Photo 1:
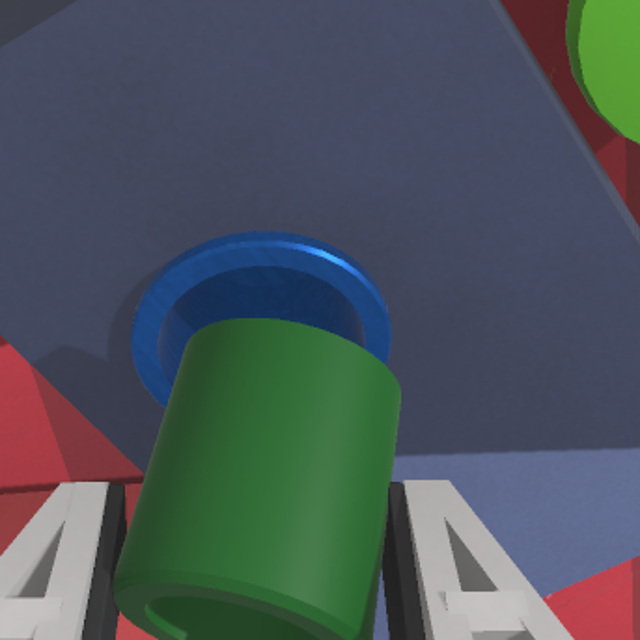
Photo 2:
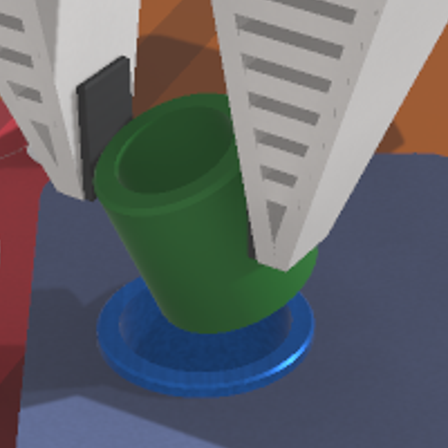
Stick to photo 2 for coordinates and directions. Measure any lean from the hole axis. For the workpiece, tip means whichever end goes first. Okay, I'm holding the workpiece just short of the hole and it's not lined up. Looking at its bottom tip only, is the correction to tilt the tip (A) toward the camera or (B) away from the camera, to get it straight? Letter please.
A
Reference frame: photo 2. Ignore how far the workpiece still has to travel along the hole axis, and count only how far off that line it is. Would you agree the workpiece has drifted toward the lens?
No
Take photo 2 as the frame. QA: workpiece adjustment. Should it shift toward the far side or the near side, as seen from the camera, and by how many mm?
Near side, 1 mm
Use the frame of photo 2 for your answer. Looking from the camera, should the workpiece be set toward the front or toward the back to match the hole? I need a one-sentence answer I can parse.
It should be set toward the front.
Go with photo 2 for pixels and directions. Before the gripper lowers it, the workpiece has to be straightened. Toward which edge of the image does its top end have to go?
Right
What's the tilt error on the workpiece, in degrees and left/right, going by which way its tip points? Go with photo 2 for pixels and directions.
20° right
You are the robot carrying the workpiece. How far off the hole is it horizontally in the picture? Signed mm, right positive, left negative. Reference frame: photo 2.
+4 mm
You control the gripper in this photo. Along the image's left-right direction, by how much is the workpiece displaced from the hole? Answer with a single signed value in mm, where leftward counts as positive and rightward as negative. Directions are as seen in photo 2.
-4 mm
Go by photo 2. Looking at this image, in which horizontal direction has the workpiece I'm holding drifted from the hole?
To the right.
